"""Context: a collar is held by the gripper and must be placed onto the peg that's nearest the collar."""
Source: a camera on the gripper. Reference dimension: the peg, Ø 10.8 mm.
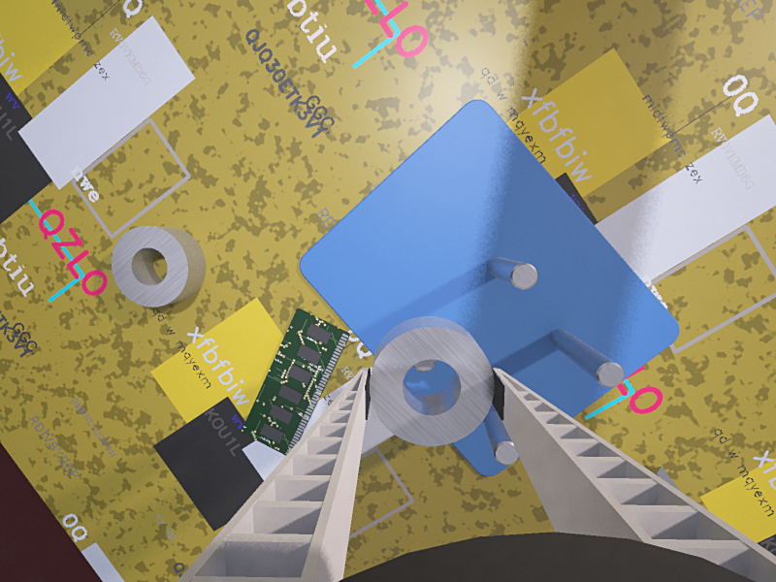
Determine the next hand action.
Swing the collar's back end 3.9 deg left, pivoting on its leading end. Then slide it straight on.
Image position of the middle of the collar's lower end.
[427, 370]
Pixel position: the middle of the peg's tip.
[423, 359]
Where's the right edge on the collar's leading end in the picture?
[483, 369]
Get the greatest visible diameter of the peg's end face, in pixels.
22 px
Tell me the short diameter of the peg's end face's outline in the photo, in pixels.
21 px
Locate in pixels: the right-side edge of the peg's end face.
[434, 360]
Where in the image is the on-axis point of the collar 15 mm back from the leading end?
[430, 383]
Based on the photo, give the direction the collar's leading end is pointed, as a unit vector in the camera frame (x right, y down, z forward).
[0.03, -0.14, 0.99]
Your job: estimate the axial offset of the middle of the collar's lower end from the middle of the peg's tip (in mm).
3.6 mm
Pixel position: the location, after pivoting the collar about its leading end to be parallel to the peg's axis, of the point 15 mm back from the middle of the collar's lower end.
[428, 382]
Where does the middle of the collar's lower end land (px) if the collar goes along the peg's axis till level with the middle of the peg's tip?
[427, 367]
